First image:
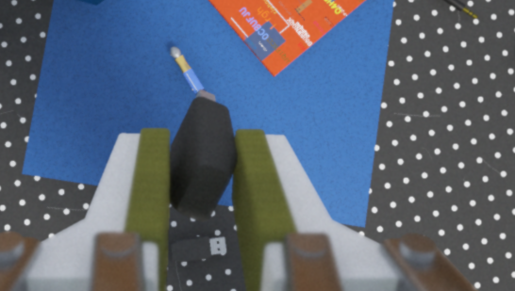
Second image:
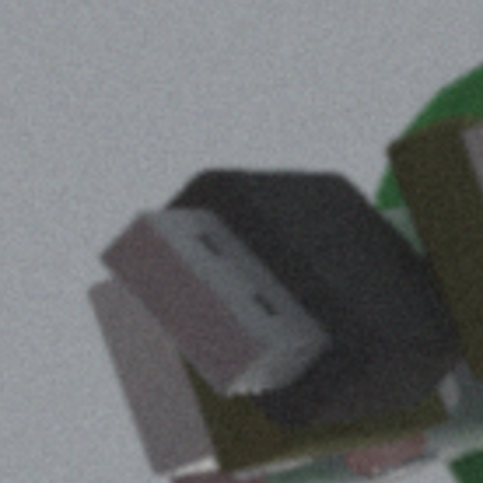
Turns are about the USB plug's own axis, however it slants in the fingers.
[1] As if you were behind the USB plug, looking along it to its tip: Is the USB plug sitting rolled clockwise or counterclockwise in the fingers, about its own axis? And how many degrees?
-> 23° clockwise
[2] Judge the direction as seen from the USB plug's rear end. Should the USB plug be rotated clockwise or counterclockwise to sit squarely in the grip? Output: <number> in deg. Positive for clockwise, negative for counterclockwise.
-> -23
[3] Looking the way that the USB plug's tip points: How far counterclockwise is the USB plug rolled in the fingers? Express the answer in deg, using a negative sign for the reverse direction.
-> -23
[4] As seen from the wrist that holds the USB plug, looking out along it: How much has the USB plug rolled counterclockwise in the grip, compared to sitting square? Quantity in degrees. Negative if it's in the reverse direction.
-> -23
